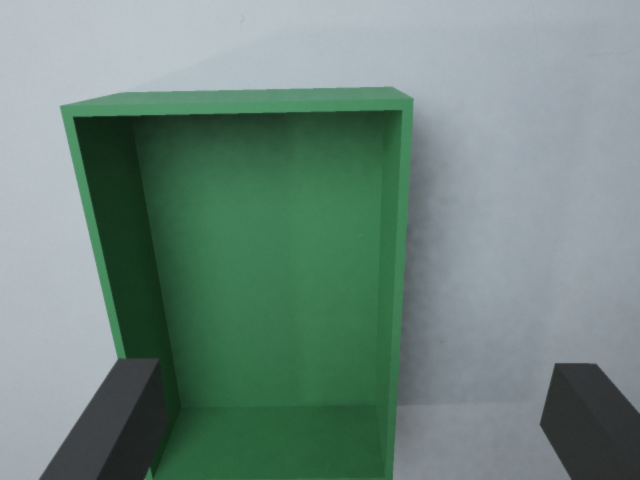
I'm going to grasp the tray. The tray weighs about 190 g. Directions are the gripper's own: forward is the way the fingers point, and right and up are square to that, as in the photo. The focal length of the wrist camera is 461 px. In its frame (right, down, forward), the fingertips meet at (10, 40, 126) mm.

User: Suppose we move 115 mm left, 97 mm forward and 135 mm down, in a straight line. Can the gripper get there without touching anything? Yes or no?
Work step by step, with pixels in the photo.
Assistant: Path of the gripper's tip: (355, 388) to (135, 458)
Height above the table: 133 mm to 36 mm
After 174 mm, a finger hits the tray at (266, 479).
Answer: No
